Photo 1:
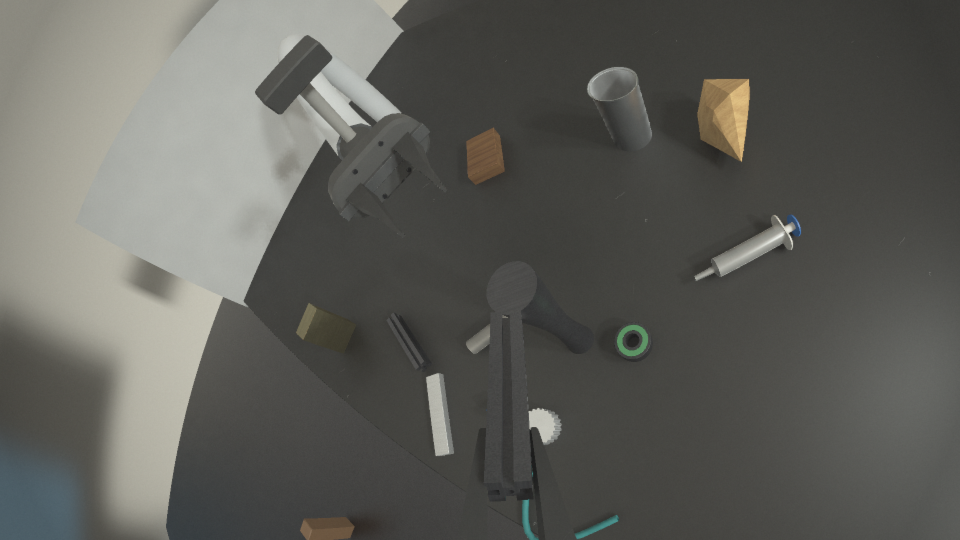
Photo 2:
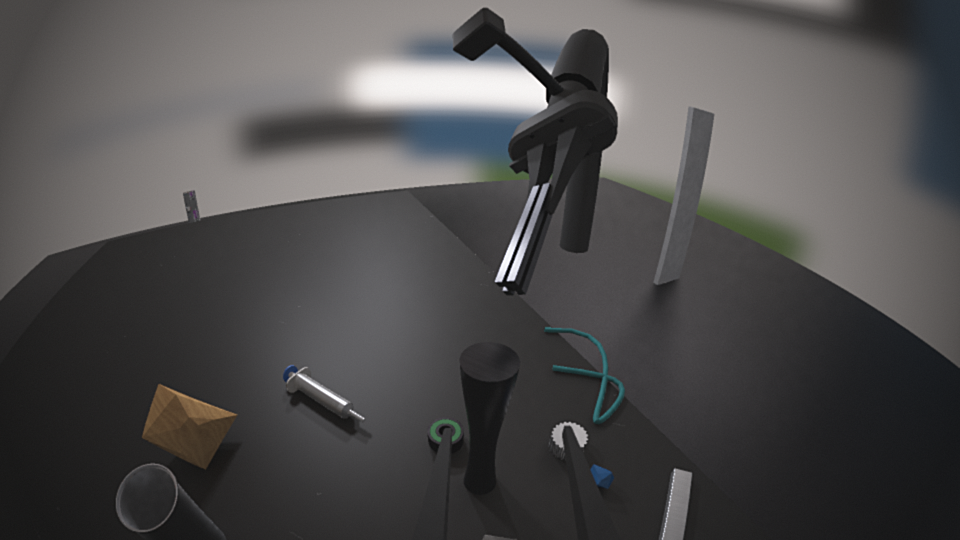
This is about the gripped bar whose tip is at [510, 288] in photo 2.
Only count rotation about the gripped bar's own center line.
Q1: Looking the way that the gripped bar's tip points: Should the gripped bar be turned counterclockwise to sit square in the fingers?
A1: no
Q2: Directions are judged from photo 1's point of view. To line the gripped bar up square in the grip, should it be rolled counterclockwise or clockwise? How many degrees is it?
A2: 9° clockwise
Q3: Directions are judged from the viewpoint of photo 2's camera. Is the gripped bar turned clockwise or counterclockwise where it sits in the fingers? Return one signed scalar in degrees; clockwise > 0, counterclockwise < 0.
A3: 9
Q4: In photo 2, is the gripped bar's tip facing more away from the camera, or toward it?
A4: toward
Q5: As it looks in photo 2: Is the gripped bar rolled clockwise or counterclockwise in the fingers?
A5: clockwise
